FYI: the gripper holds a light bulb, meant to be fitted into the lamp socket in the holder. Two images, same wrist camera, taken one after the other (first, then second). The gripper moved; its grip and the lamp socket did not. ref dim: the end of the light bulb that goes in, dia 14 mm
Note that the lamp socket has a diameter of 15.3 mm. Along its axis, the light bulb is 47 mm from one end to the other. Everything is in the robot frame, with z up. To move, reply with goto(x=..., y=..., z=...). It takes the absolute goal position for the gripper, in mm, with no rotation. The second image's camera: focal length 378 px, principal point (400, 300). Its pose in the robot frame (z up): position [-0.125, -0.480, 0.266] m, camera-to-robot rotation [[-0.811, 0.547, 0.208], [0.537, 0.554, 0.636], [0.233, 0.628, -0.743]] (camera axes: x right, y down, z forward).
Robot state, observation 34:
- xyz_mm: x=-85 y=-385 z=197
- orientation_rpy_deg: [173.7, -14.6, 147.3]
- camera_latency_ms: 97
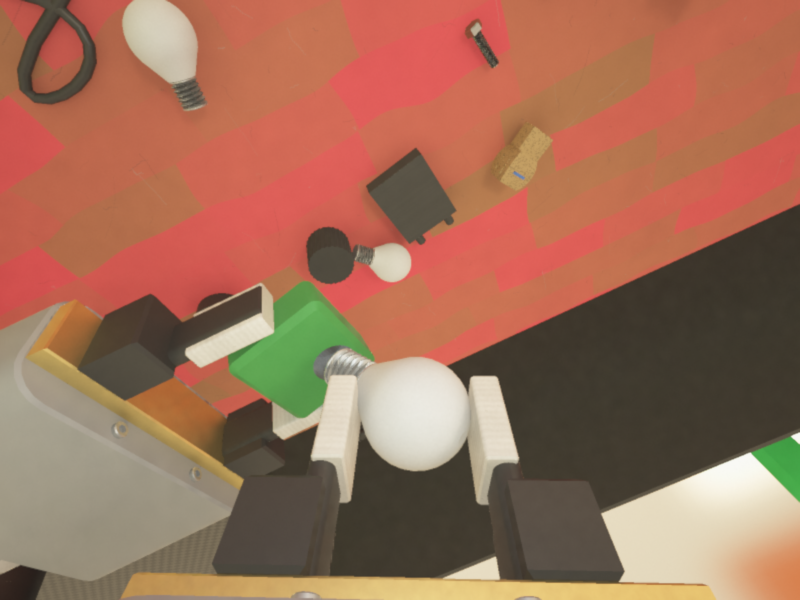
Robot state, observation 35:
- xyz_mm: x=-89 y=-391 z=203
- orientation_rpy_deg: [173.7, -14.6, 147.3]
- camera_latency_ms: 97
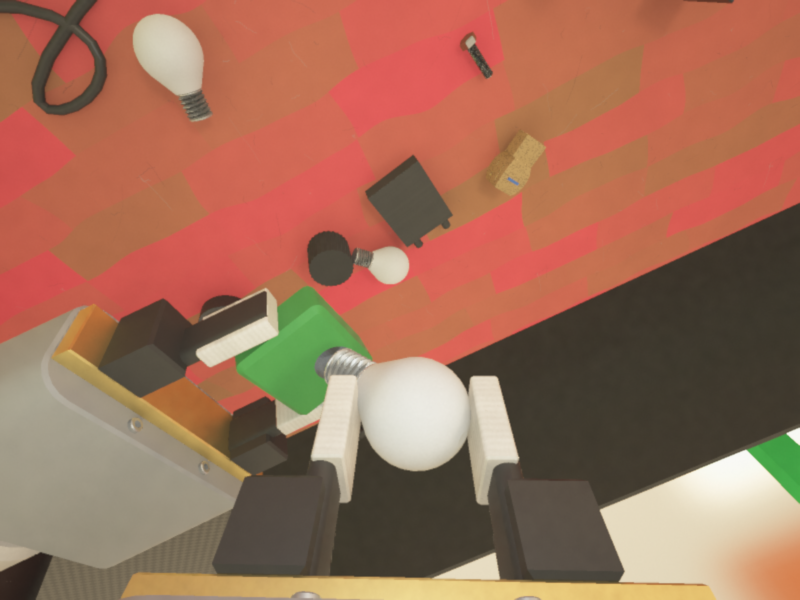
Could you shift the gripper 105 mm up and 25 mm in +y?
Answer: goto(x=-89, y=-366, z=308)
